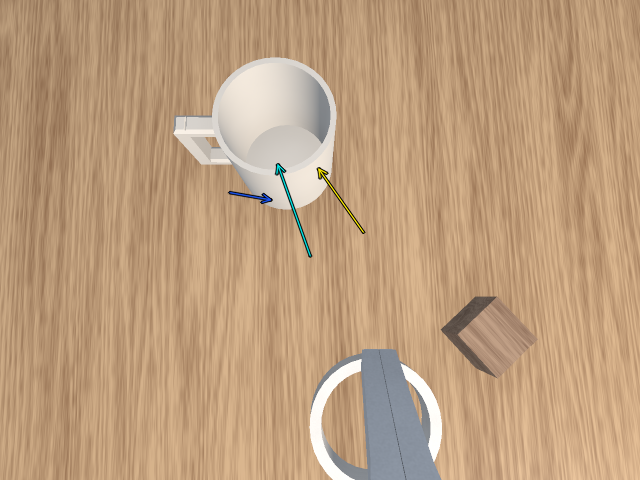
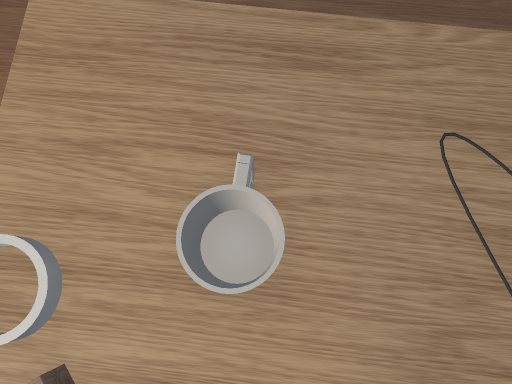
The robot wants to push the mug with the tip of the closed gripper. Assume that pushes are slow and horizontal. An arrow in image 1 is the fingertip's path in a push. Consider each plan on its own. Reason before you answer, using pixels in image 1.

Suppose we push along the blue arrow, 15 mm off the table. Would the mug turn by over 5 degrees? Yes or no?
Center of mass: [273, 147]
Path: [229, 192] to [270, 199]
Looking along the push, its line passes 33 mm right of the center of mass.
Pushing on the right turns it counterclockwise.
Answer: Yes

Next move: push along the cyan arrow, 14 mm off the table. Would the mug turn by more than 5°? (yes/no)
Center of mass: [273, 147]
Path: [310, 256] to [277, 165]
Looking along the push, its line passes 1 mm left of the center of mass.
That leaves almost no lever to turn it.
Answer: no
